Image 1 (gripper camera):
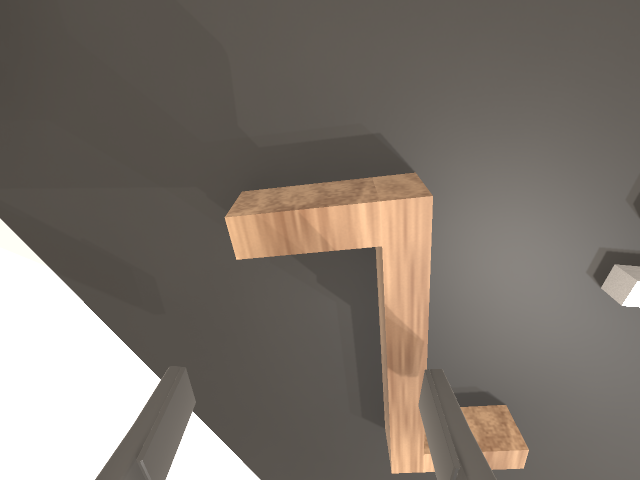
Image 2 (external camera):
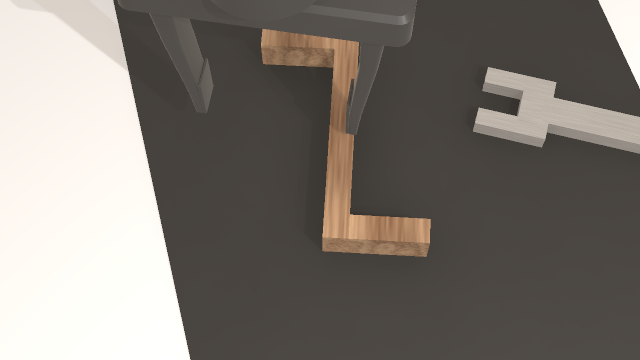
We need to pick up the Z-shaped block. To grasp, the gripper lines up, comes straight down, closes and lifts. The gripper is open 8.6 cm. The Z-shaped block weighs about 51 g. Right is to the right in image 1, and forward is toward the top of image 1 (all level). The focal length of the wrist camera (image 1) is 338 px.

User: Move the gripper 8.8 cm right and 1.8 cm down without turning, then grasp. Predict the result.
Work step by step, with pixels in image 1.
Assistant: Open fingertips: (415, 353) and (627, 355)
Their height above the table: 1.4 cm
Way in: a finger hits the Z-shaped block at (414, 385).
Answer: A finger hits the Z-shaped block on the way in.
